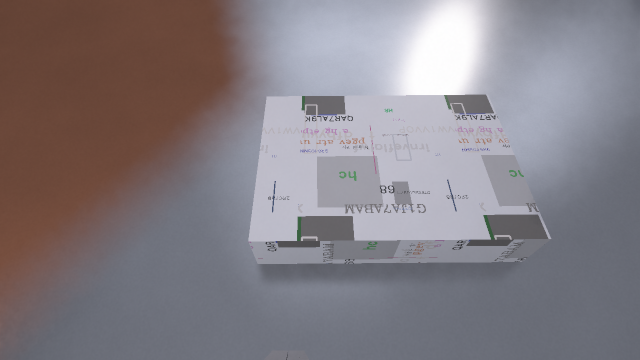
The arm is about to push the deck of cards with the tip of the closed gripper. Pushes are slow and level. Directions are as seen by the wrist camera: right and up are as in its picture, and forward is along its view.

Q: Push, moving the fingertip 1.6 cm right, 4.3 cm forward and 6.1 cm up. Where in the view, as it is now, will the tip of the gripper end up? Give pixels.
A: (336, 157)

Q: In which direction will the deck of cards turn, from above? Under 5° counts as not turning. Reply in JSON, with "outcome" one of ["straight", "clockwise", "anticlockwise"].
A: {"outcome": "clockwise"}

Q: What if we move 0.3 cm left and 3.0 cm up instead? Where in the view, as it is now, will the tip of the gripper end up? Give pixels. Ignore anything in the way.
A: (277, 253)
